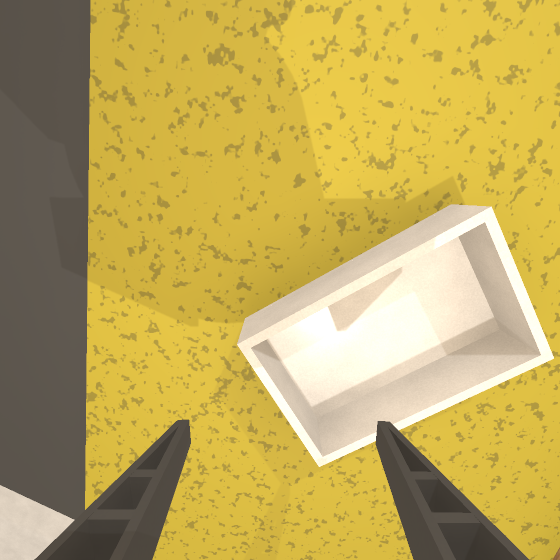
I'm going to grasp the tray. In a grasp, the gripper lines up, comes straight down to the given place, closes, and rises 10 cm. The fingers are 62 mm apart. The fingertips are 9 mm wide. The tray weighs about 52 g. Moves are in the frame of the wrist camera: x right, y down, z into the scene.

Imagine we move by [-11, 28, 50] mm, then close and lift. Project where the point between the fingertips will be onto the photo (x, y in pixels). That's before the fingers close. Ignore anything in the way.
[259, 441]

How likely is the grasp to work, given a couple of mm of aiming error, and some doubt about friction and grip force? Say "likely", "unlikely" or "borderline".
unlikely

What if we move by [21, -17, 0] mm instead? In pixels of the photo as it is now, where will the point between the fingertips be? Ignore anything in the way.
[347, 380]

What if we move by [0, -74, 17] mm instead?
[282, 220]
